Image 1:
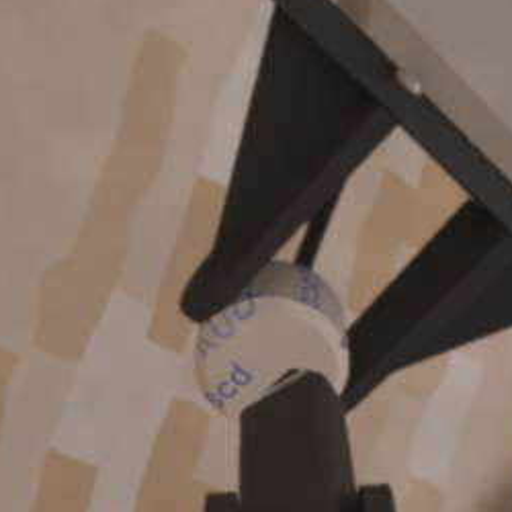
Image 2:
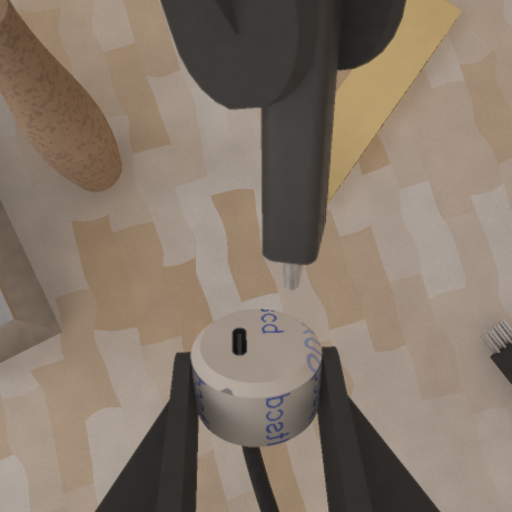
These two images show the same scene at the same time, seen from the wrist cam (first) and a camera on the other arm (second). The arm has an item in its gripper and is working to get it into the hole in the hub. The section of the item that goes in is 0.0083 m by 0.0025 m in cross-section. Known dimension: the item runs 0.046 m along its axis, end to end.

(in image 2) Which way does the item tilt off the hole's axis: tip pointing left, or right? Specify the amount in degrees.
0°
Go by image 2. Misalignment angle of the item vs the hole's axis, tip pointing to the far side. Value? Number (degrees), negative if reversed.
3
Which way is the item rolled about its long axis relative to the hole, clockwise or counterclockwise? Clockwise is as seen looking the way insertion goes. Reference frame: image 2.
clockwise
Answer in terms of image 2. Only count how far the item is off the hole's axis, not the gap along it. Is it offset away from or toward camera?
Toward
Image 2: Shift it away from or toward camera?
Away
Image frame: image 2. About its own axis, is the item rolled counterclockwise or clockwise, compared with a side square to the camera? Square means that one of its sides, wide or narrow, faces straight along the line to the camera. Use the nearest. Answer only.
clockwise
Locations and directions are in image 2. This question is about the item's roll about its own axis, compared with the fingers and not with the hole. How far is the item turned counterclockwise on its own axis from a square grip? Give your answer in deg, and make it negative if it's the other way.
30
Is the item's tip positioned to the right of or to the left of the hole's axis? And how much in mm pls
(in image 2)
right, 10 mm
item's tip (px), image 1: [289, 384]
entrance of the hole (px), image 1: [282, 385]
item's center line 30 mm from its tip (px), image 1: [298, 507]
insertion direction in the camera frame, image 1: [-0.01, -0.55, 0.83]
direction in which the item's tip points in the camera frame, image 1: [-0.05, -0.52, 0.86]
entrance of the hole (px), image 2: [239, 341]
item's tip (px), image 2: [293, 275]
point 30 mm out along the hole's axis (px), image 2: [233, 209]
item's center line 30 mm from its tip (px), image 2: [300, 90]
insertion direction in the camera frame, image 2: [0.01, 0.80, 0.60]
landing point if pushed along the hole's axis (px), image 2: [291, 381]
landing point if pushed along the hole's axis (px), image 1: [290, 306]
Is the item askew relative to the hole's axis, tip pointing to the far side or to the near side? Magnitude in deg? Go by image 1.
far side, 3°
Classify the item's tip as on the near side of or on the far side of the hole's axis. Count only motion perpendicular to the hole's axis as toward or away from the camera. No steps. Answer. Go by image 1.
near side
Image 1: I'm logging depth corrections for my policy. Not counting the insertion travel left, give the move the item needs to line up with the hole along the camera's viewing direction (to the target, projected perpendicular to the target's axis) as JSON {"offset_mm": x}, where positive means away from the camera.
{"offset_mm": 15}
